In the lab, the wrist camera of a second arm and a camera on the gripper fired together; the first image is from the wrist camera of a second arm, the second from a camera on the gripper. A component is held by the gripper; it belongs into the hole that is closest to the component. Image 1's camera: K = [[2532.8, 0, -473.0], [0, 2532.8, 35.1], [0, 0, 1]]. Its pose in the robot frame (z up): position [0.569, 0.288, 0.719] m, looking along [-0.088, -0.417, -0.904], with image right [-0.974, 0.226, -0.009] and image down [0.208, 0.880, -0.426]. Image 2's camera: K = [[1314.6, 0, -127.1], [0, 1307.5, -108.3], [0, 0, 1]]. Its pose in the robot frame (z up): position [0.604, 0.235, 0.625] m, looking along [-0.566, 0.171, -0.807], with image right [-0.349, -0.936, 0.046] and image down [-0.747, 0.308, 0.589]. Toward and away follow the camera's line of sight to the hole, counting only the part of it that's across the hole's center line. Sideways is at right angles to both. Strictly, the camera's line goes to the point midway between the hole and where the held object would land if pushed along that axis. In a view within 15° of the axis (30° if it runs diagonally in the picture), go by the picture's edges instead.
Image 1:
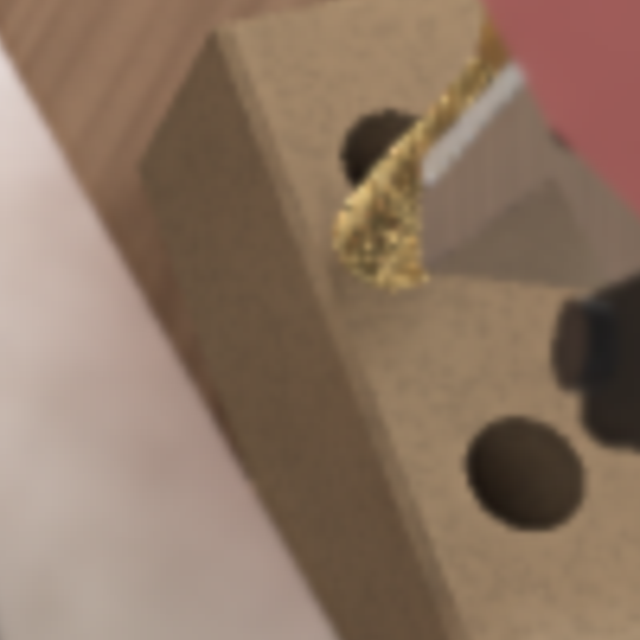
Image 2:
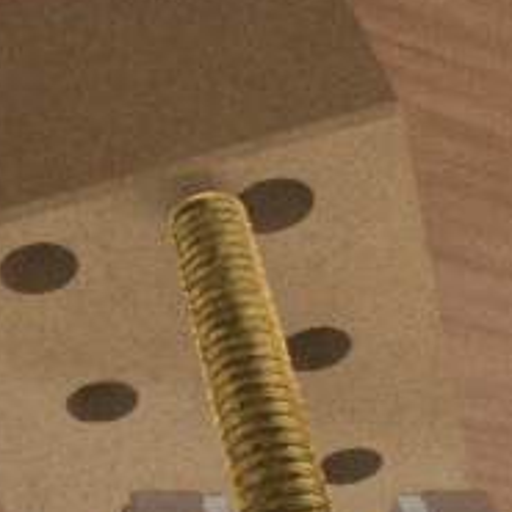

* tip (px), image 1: (384, 242)
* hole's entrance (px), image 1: (397, 161)
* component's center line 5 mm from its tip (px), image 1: (404, 221)
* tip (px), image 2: (206, 214)
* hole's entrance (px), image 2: (272, 206)
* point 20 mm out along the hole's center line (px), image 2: (335, 375)
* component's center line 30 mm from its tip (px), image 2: (280, 496)
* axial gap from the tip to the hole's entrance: 2.2 mm
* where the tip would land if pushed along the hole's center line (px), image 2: (201, 197)
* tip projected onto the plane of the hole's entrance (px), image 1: (376, 252)
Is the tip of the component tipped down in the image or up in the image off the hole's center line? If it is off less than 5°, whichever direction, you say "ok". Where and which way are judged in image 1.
ok
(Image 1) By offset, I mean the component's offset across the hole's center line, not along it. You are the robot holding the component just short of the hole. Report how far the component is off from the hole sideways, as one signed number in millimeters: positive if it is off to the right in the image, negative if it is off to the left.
-2.7 mm
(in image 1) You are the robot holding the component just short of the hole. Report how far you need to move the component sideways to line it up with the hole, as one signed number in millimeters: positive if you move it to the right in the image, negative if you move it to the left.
+2.7 mm
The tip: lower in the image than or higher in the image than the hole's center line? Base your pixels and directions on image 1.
lower
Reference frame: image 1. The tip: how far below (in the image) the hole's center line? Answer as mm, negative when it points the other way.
7.5
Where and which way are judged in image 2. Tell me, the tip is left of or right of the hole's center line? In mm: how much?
left, 6.6 mm
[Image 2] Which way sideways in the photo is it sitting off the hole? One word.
left
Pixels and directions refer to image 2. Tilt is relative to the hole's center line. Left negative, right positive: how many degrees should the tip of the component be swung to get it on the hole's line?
-2°
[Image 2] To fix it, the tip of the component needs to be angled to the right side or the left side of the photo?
It needs to be angled to the left side.
